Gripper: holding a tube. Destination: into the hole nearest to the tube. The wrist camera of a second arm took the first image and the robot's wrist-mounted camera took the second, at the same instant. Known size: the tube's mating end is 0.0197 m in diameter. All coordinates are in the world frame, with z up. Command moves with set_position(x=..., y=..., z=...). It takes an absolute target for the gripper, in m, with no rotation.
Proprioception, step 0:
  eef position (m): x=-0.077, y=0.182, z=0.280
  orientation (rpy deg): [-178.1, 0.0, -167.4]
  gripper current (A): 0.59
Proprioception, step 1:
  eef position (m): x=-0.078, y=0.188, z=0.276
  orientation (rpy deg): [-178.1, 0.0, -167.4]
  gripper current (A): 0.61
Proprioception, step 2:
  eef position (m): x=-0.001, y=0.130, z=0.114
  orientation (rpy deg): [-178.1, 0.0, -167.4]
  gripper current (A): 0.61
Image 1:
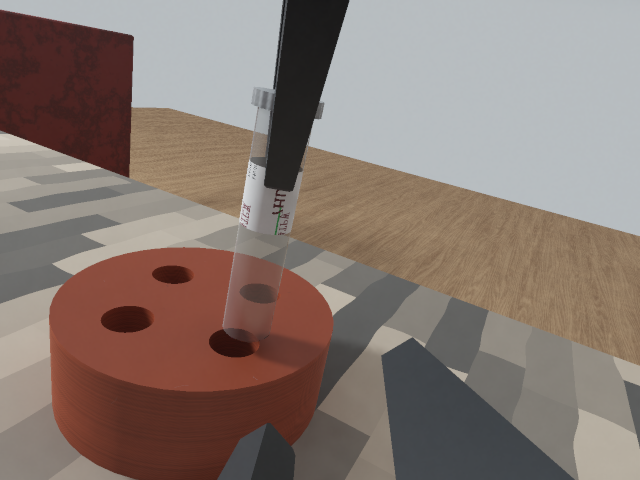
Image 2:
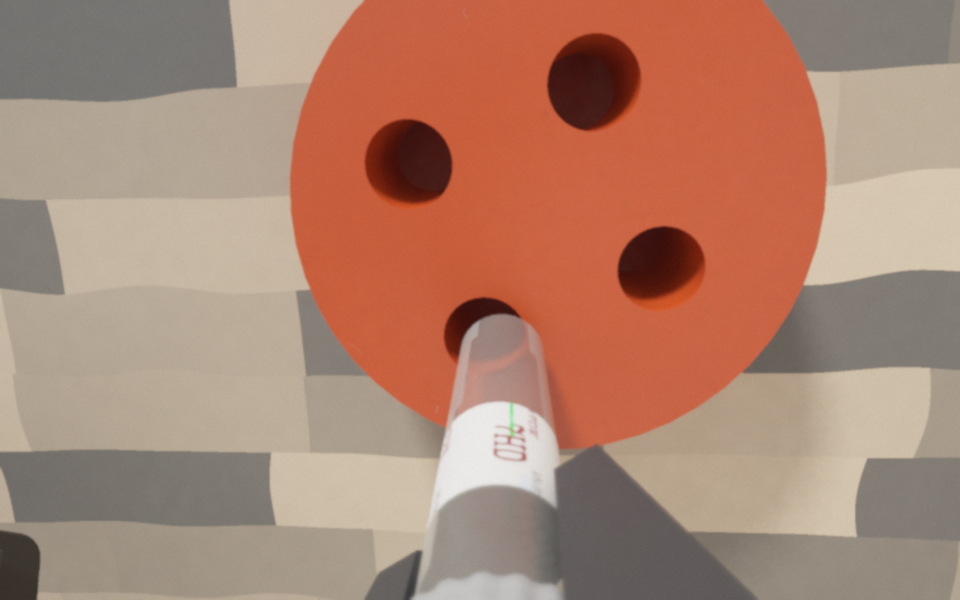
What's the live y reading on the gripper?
0.130 m
